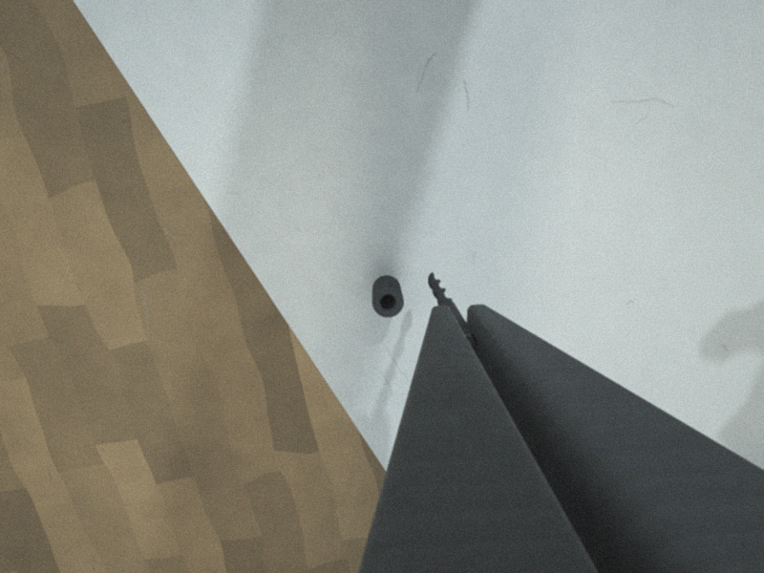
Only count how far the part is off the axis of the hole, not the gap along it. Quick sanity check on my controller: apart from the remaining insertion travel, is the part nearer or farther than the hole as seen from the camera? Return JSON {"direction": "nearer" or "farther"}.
{"direction": "nearer"}
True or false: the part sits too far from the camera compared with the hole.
False
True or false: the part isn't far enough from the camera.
True
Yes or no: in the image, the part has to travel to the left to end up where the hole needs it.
Yes
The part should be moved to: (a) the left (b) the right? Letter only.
a
